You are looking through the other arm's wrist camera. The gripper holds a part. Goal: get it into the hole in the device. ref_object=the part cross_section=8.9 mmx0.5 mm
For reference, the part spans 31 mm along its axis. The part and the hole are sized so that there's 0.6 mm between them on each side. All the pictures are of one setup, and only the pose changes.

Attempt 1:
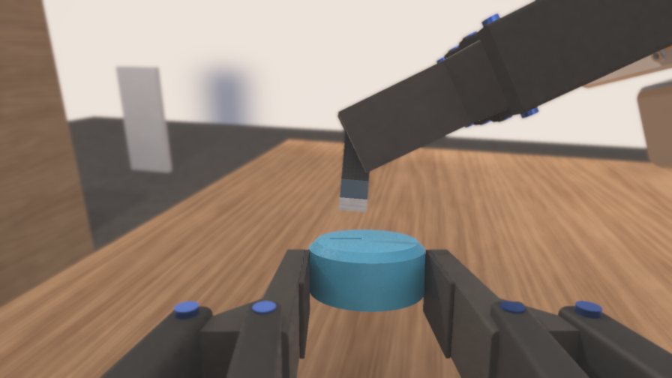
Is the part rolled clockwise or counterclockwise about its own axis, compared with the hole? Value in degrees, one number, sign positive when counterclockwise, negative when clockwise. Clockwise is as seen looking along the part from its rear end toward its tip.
0.0
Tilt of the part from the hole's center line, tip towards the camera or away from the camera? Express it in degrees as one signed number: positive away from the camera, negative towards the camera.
-6.9
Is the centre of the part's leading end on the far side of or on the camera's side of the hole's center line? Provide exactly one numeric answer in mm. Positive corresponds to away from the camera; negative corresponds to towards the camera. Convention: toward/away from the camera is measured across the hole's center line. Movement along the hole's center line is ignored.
0
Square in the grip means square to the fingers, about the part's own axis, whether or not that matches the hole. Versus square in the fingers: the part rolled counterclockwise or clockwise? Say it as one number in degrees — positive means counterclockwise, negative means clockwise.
-0.3
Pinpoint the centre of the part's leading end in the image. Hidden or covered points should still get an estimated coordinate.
[352, 210]
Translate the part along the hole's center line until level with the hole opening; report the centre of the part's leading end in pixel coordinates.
[352, 238]

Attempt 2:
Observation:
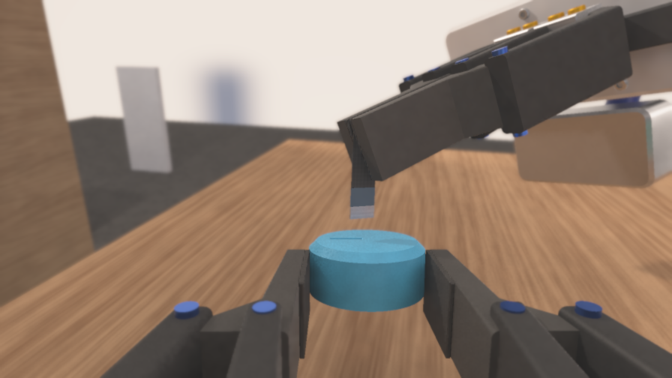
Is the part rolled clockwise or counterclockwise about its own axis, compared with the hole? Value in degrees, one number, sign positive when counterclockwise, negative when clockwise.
27.9
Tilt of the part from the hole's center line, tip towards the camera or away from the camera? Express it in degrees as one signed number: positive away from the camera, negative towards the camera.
1.7
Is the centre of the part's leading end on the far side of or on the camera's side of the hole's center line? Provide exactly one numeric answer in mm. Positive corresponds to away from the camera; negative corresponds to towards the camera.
1
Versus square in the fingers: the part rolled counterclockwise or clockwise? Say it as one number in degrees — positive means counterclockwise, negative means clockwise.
0.8
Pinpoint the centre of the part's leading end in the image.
[361, 218]
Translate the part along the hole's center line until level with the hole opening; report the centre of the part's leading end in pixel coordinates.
[361, 237]

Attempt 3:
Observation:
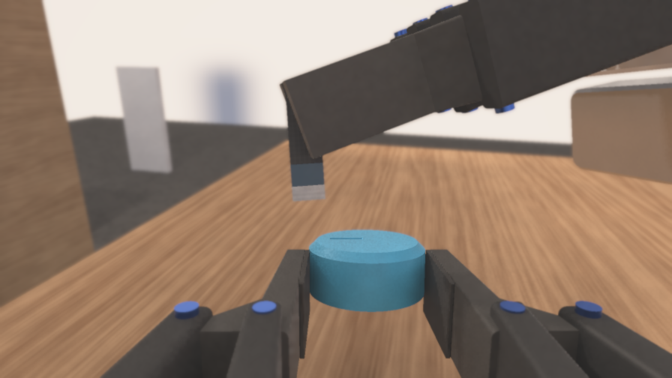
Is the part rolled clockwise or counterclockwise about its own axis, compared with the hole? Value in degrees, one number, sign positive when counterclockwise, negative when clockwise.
6.9
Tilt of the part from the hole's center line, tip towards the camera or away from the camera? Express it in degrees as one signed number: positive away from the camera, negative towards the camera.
2.5
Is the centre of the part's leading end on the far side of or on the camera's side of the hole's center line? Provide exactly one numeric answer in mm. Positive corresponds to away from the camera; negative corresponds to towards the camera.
-17
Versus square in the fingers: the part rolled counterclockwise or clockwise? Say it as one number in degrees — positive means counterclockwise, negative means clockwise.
-5.3
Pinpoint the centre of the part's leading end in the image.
[309, 200]
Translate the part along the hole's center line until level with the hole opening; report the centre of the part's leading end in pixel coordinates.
[309, 252]

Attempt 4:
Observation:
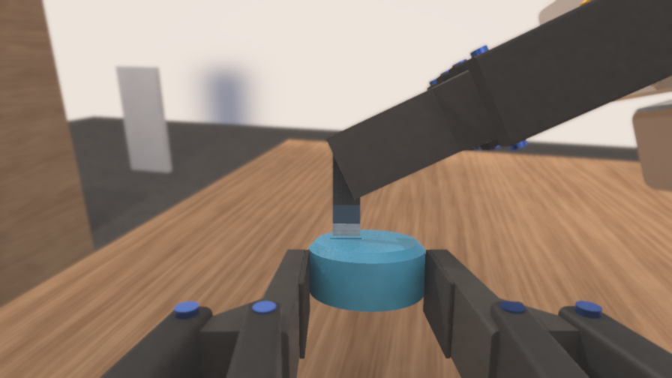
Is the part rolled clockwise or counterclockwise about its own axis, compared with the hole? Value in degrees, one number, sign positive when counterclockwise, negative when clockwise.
0.0
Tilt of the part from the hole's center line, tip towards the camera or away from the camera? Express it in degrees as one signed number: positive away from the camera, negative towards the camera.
0.0
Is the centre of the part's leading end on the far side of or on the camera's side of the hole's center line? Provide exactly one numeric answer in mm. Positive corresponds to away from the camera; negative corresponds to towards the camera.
0
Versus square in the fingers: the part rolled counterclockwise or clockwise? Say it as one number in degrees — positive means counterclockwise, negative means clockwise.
0.0
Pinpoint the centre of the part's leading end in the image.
[346, 235]
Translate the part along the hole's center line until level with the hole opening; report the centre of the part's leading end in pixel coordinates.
[346, 238]

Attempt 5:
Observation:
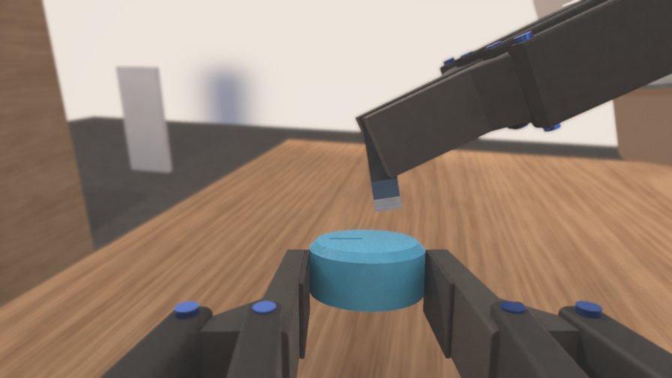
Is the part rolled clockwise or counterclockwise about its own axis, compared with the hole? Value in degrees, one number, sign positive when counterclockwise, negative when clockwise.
-16.4
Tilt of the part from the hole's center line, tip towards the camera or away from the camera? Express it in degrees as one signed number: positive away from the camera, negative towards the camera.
-7.2
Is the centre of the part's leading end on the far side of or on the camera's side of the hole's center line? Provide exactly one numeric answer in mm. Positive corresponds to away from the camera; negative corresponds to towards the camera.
5
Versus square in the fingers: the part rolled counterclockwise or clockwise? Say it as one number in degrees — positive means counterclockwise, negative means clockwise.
-22.2
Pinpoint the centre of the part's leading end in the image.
[388, 210]
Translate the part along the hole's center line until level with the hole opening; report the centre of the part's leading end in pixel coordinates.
[388, 236]

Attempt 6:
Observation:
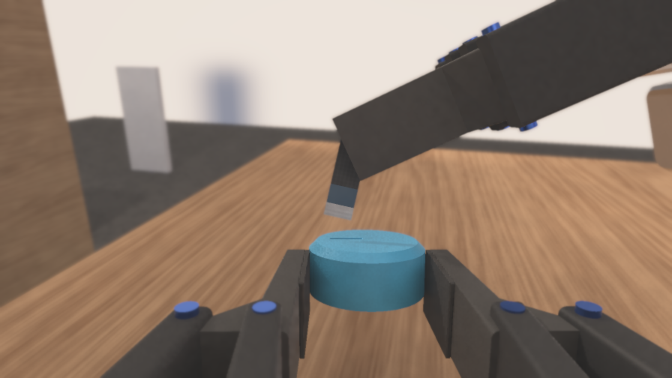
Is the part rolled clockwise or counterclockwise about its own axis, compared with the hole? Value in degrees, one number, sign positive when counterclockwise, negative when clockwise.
-0.3
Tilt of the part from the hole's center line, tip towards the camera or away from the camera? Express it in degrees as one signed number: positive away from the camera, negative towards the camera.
-3.2
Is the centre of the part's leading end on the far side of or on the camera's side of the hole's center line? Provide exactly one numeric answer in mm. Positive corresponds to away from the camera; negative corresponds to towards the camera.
-1
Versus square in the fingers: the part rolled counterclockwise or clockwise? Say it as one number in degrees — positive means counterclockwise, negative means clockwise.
-0.4
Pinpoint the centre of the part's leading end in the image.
[337, 217]
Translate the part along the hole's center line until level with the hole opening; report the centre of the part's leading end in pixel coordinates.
[337, 239]

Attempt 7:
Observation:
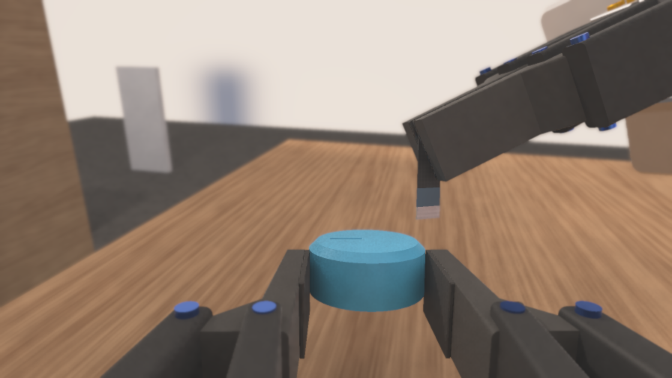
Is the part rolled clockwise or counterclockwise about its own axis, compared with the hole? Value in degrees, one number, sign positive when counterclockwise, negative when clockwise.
23.6
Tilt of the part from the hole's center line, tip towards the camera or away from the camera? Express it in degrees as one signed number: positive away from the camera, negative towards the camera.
0.0
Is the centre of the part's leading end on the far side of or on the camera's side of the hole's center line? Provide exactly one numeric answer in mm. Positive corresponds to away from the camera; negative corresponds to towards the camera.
5
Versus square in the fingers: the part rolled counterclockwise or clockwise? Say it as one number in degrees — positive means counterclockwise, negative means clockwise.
11.8
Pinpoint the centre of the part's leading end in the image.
[427, 218]
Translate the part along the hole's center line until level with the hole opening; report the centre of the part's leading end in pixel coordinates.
[427, 238]

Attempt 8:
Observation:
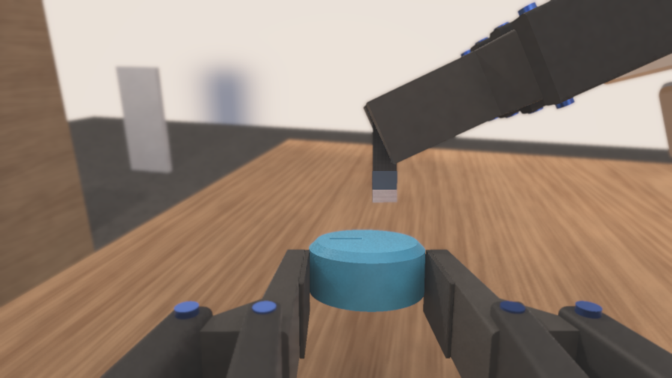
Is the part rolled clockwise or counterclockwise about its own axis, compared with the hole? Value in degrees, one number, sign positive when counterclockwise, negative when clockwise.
21.7
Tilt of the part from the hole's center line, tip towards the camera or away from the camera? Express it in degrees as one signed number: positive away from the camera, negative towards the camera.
-4.1
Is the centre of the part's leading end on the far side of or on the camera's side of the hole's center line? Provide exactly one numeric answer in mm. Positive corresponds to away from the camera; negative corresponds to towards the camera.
1
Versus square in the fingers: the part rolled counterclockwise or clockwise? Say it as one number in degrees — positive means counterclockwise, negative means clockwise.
21.7
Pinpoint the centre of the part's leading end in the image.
[384, 202]
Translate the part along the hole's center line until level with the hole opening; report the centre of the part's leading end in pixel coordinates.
[384, 238]
